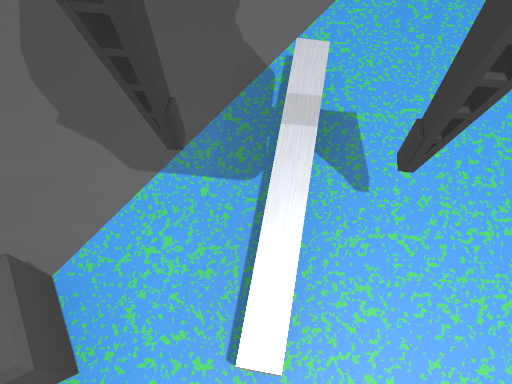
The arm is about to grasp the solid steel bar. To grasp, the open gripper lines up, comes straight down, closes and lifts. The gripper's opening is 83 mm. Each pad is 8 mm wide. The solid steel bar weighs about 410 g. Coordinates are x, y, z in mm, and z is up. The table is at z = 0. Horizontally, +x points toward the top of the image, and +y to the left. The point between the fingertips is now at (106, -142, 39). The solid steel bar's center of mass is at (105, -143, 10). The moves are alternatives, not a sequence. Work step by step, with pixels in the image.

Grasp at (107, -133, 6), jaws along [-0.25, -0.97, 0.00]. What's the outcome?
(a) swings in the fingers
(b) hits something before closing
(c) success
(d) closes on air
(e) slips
Open fingertips: (180, 166) and (355, 206)
Their height above the table: 6 mm
Way in: clear.
The fingers overlap it by 14 mm from their tips.
Width at the pads: 16 mm
Once gripped, the pads press on it head-on.
Weight: about 410 g
Center of mass: (289, 186), 0 mm horizontally from the middle of where it's gripped
The pads can hold that.
Answer: c

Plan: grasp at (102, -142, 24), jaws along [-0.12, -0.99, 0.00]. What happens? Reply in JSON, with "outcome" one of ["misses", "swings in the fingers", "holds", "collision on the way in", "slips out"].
Open fingertips: (191, 168) and (389, 187)
Their height above the table: 24 mm
Way in: clear.
Between the pads: nothing. They close 4 mm short of it.
Answer: {"outcome": "misses"}
